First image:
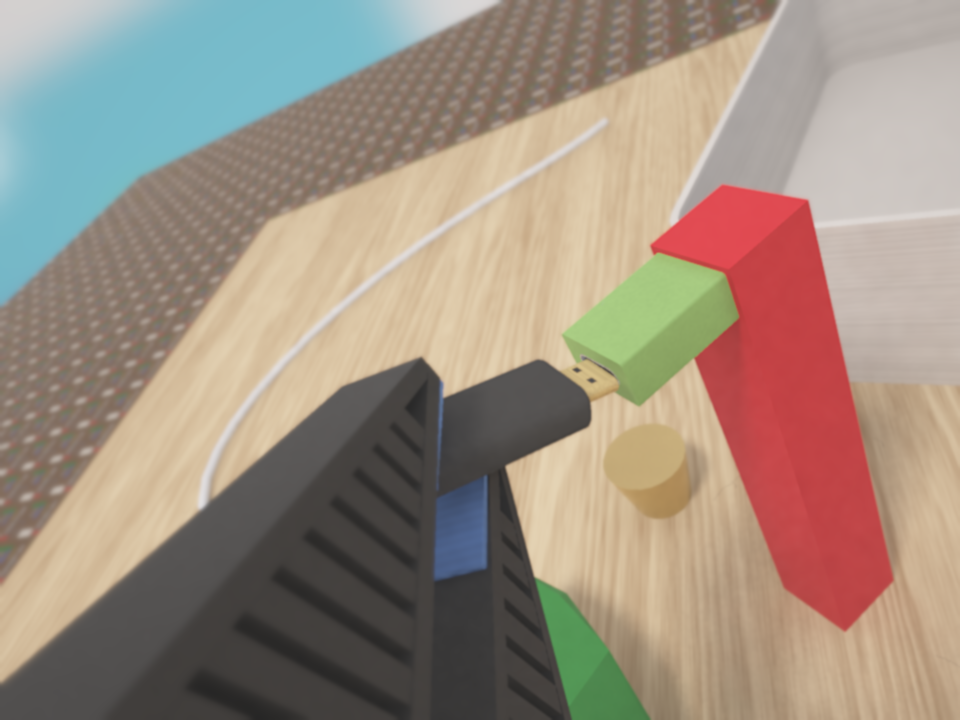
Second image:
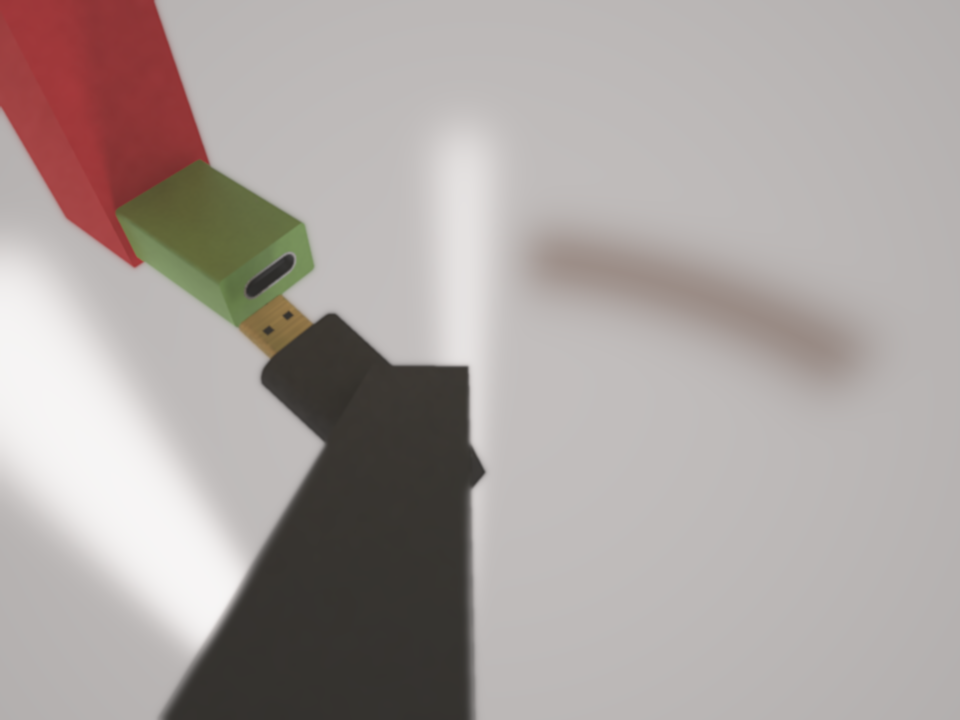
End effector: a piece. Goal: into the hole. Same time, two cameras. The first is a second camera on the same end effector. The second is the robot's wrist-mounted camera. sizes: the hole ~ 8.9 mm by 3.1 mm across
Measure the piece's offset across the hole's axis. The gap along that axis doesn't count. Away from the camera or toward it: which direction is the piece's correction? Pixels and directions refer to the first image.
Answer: Away from the camera.
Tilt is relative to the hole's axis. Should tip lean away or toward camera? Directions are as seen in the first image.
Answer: toward
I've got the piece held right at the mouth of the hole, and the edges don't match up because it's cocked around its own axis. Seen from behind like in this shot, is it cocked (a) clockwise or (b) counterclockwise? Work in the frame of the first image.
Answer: a
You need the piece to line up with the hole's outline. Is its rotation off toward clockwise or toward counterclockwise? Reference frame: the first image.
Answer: It's off toward clockwise.
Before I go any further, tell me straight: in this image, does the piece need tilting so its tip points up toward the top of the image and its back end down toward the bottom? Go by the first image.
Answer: Yes
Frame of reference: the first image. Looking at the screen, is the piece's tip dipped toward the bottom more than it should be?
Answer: Yes
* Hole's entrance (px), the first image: x=599, y=369
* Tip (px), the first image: x=602, y=374
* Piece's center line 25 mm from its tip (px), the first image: x=457, y=438
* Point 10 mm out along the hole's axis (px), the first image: x=552, y=409
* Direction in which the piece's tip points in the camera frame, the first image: [0.86, -0.34, 0.37]
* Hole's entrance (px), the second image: x=270, y=275
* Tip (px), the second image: x=260, y=311
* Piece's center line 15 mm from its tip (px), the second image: x=338, y=383
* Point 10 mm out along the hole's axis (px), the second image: x=321, y=309
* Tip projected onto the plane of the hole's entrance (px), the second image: x=251, y=305
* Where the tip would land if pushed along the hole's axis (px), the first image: x=610, y=367
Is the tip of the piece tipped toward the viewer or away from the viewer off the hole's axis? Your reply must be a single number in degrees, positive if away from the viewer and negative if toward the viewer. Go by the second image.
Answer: -18.4
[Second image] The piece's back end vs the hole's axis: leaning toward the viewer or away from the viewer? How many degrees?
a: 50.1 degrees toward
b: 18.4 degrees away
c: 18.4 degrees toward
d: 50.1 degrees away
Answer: b
